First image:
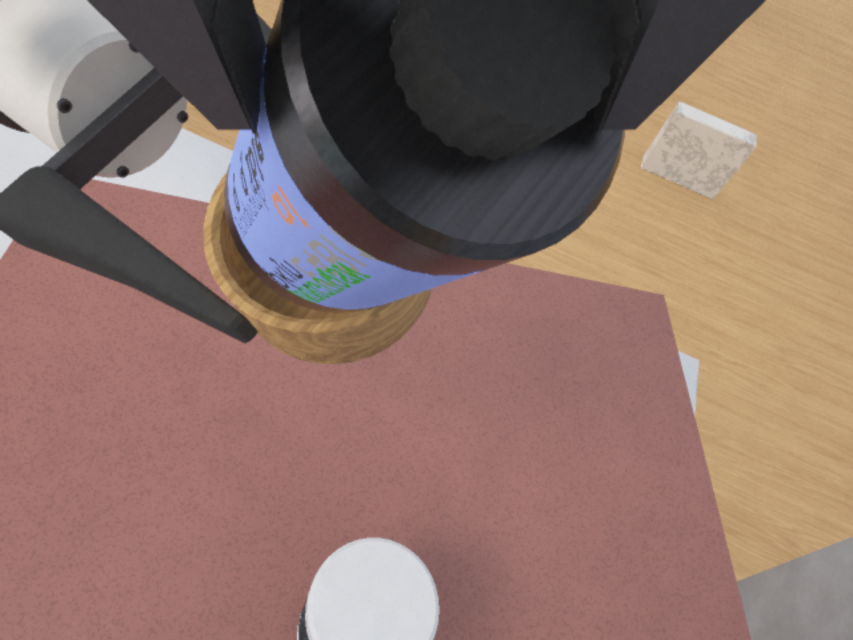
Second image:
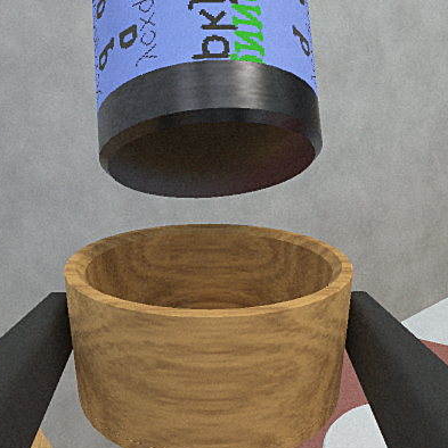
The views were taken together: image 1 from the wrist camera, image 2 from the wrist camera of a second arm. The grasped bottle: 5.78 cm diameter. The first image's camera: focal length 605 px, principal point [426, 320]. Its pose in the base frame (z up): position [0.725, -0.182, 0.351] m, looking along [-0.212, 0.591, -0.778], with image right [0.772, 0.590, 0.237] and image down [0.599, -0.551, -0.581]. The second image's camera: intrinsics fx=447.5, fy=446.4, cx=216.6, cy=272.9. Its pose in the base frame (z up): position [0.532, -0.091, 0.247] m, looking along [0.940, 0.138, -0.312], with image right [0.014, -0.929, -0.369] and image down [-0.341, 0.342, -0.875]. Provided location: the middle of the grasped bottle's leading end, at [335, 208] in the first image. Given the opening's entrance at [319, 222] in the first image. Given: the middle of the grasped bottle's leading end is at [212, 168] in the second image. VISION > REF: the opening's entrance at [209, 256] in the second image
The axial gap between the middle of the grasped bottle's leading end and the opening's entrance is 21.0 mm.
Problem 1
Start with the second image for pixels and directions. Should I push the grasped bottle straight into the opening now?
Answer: Not yet. Tilt the grasped bottle's back end 4 degrees right and 27 degrees toward the camera, pivoting on its leading end. Move the grasped bottle 10.8 mm toward the camera. Then push it straight in.
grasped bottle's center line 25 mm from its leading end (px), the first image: [363, 180]
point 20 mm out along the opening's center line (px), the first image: [307, 186]
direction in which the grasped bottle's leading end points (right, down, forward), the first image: [-0.40, 0.09, 0.91]
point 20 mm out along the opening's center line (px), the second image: [209, 177]
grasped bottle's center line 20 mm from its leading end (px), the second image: [206, 97]
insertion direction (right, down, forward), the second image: [0.00, 0.94, 0.34]
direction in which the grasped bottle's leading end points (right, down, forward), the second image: [0.07, 0.99, -0.12]
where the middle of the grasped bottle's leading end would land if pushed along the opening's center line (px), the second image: [211, 244]
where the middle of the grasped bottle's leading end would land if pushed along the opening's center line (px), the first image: [344, 243]
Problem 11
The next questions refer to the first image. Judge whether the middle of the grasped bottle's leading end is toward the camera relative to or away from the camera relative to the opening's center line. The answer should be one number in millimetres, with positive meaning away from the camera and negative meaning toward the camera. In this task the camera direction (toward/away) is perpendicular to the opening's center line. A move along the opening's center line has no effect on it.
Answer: -9.4
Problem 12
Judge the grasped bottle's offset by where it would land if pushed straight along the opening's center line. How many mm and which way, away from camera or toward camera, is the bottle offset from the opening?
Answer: 9.4 mm toward the camera.
